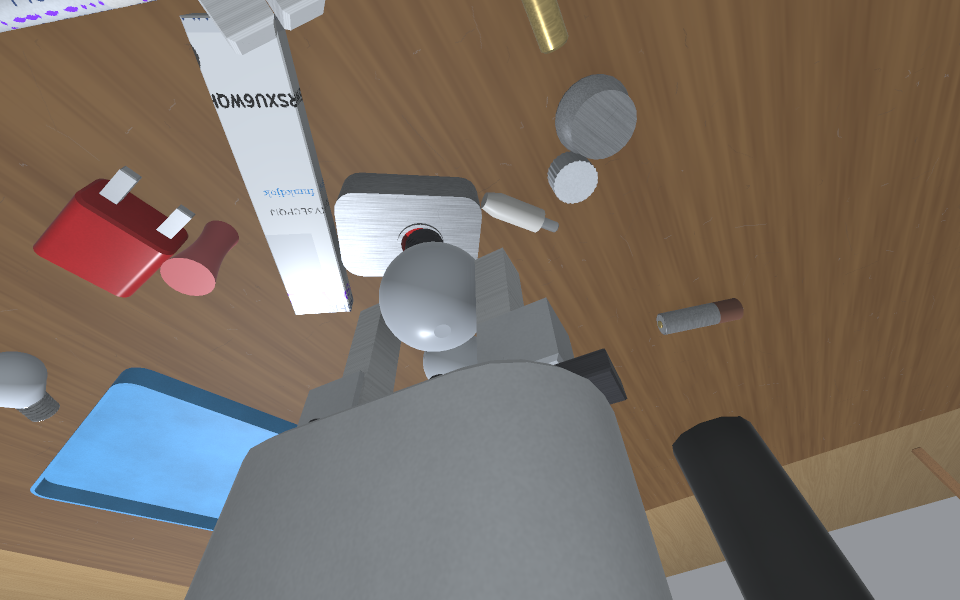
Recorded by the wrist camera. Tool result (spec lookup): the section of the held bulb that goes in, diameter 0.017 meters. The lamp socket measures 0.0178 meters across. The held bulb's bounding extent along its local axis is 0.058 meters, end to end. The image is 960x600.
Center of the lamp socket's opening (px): [420, 244]
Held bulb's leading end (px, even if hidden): [424, 245]
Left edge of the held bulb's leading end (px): [406, 245]
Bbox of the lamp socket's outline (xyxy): [401, 228, 439, 260]
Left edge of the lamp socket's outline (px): [401, 244]
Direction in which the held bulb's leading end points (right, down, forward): [-0.22, -0.56, 0.80]
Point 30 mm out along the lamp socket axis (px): [420, 284]
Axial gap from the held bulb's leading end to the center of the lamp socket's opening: 0.93 cm
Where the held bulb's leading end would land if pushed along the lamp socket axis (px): [424, 234]
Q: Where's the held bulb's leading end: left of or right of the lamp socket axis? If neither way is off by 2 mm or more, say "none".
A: none
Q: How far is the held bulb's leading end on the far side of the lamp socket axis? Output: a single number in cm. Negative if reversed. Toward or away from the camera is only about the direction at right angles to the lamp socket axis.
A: -0.58
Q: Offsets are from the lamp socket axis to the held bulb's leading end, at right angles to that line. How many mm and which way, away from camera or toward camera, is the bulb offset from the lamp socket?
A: 5.8 mm toward the camera.
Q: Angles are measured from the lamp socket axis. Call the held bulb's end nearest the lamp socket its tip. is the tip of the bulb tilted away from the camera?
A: yes
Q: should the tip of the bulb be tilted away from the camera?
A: no
